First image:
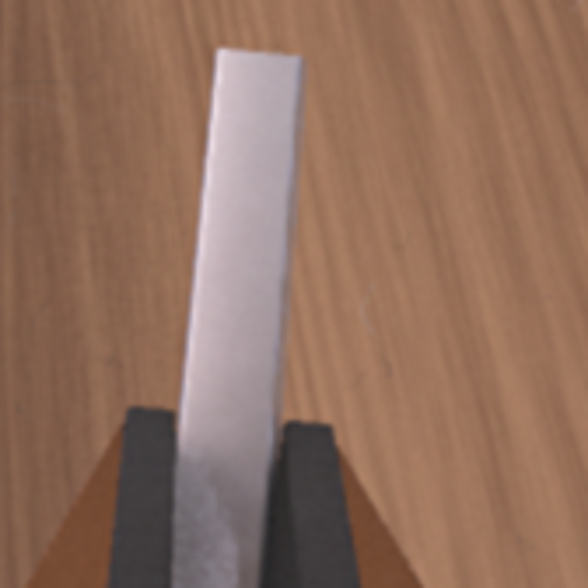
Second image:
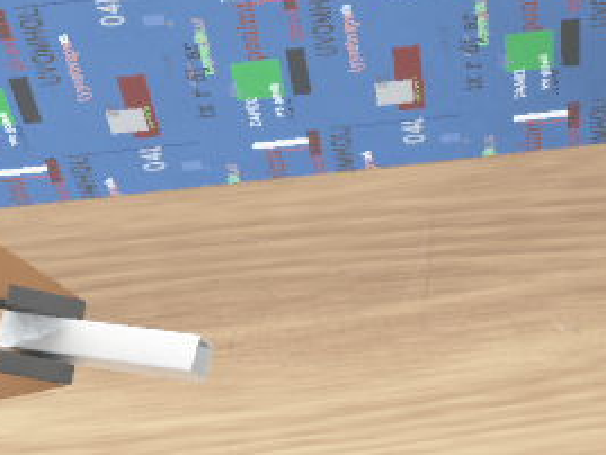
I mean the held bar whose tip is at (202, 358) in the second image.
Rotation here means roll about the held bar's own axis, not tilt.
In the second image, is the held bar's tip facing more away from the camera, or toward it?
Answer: toward
